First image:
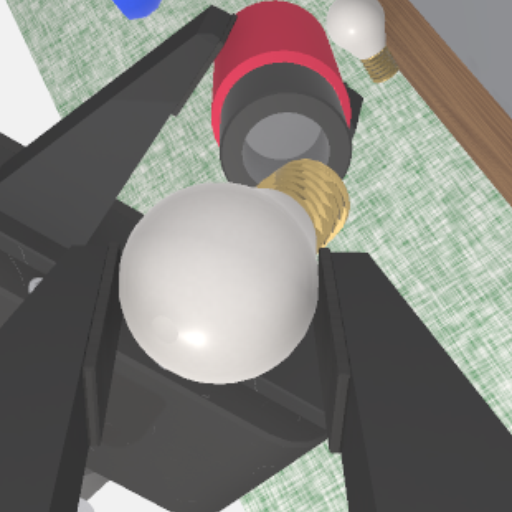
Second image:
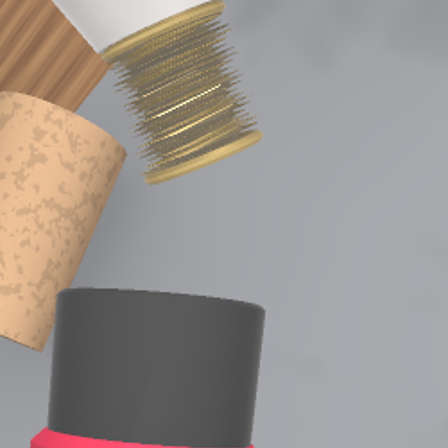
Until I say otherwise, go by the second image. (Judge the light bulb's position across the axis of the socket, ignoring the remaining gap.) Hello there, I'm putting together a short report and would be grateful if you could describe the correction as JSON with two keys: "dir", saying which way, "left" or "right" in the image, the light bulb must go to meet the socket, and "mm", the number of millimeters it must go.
{"dir": "left", "mm": 3}
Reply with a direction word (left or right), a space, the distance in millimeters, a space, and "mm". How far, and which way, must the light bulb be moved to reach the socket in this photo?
left 3 mm
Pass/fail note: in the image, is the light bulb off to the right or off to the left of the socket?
Off to the right
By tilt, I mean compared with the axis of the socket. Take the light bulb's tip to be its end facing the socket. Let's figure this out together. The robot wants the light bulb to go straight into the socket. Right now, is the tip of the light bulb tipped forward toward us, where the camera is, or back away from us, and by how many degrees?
Back away from us, 15.0 degrees.
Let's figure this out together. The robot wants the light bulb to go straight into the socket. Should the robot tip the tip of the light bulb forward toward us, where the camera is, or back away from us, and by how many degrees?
Forward toward us, 15.0 degrees.
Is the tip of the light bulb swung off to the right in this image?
Yes.
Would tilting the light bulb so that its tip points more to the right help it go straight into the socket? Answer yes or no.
no
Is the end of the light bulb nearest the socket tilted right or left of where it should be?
right
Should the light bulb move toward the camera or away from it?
toward
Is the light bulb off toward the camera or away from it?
away
